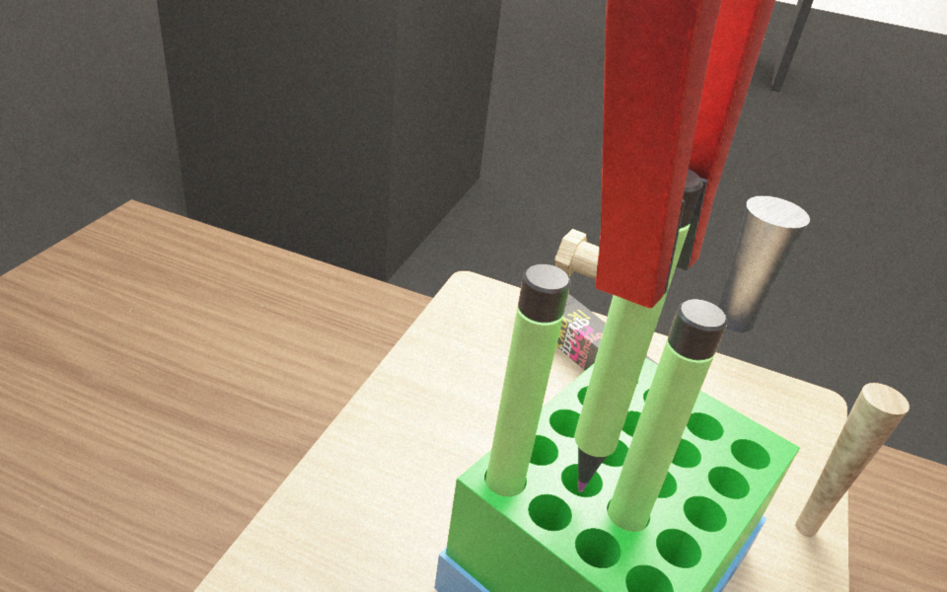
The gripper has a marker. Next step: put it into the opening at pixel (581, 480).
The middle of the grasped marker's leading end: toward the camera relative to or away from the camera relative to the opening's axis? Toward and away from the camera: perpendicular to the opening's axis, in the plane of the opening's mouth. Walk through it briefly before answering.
Leading end at (580, 490), opening at (581, 480)
Gap along the axis ≈ 5.6 mm
Pushed straight in, it lands at (577, 499)
Its miss has a component of 19.5 px toward the camera
Scale that way ≈ 1.86 px/mm
Offset = 19.5 / 1.86 = 10.5 mm
Answer: Toward
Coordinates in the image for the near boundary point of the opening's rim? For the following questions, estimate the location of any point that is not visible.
(577, 496)
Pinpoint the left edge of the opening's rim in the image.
(561, 473)
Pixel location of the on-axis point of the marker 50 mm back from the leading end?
(607, 402)
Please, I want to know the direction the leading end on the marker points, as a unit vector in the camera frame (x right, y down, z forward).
[-0.11, 0.80, 0.59]
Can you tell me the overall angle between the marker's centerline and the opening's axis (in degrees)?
0 deg
